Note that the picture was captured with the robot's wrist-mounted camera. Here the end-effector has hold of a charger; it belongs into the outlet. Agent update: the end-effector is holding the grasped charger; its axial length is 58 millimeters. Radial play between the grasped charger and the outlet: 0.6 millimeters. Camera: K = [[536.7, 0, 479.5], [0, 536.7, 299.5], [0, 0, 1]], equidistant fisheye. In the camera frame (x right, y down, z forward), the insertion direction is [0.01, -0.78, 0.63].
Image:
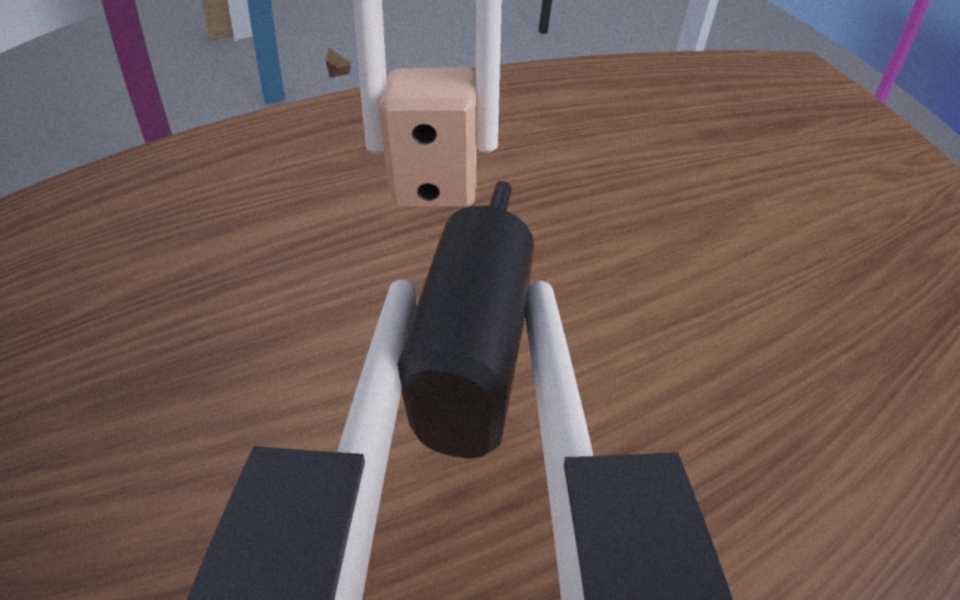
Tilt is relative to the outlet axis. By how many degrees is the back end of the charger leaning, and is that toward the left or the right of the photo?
11°, toward the left.
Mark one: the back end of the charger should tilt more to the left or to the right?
right
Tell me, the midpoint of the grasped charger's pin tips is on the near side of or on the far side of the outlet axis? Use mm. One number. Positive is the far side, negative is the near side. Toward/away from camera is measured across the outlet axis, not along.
6.9
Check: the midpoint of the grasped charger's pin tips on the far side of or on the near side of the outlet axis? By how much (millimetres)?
Far side, 6.9 mm
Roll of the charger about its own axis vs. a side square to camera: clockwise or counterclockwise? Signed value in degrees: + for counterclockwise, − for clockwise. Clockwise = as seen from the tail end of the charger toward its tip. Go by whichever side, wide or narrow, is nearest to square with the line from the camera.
8
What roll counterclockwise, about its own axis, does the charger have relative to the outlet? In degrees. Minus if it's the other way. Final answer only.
0
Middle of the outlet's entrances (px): [426, 164]
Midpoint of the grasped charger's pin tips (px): [501, 215]
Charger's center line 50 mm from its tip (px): [459, 384]
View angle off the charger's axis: 43 degrees
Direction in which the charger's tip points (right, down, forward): [0.19, -0.76, 0.62]
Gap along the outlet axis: 11.2 mm
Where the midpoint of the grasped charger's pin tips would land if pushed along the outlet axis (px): [501, 187]
